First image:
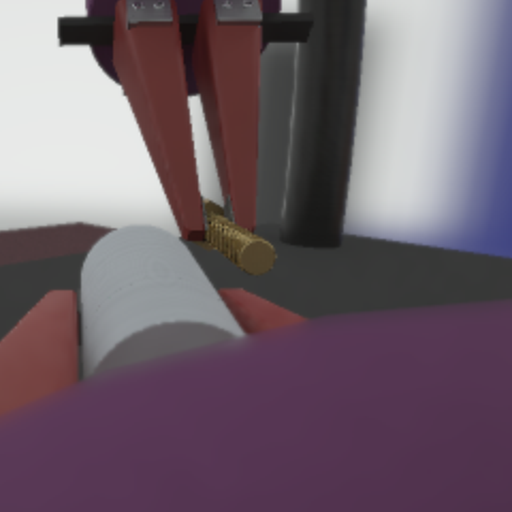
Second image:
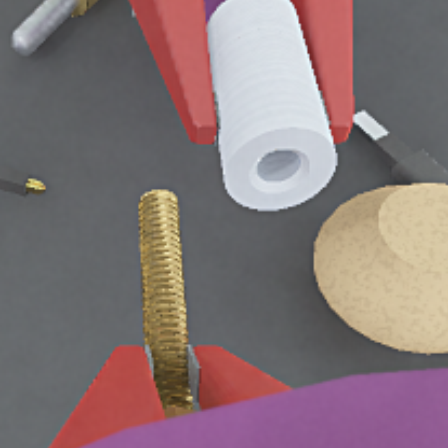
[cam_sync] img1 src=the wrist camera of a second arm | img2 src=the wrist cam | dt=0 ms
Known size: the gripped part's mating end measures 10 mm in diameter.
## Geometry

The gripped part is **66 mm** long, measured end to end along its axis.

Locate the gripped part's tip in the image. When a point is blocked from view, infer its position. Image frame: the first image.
(257, 258)

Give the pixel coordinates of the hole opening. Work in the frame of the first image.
(138, 281)

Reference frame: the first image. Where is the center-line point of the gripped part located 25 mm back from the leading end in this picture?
(233, 242)

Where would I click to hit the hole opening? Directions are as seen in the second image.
(279, 171)

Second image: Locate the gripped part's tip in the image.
(158, 202)

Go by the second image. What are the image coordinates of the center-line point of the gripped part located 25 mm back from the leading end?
(162, 286)

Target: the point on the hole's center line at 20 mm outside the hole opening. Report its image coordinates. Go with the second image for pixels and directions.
(291, 228)

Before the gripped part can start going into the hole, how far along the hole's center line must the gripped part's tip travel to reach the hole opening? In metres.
0.0129 m

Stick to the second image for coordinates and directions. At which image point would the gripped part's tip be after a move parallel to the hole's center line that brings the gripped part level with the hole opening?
(155, 166)

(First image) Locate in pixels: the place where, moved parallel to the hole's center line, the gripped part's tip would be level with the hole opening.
(272, 272)

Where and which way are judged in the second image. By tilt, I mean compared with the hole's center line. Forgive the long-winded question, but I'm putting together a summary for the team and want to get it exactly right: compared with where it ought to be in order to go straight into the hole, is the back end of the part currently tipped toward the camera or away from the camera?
Away

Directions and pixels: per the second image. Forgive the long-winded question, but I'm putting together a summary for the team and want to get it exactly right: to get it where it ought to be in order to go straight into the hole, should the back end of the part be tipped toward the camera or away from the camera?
Toward

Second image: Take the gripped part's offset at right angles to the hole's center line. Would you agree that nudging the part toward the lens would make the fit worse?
Yes

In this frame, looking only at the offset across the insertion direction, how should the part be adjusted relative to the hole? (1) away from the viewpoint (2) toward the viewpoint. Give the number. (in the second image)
1

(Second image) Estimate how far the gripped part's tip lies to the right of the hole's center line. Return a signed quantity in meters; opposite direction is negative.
-0.0307

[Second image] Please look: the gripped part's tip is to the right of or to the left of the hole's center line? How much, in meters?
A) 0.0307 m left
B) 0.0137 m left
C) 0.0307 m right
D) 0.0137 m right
A
